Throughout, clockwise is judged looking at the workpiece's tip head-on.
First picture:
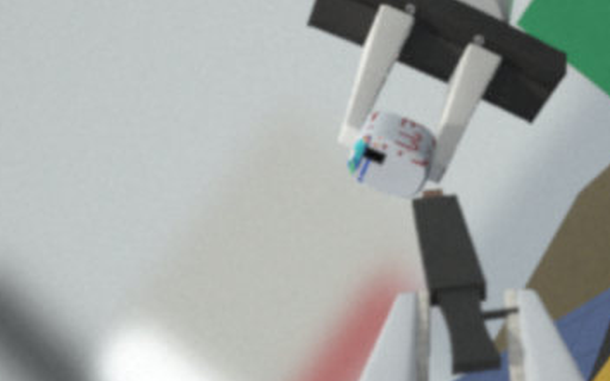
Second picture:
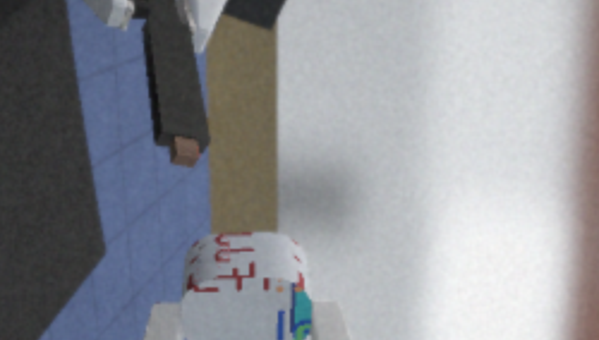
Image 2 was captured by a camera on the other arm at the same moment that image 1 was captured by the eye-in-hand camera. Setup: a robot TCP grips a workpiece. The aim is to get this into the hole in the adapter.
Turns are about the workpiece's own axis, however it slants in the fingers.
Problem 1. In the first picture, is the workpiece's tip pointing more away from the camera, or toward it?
Away
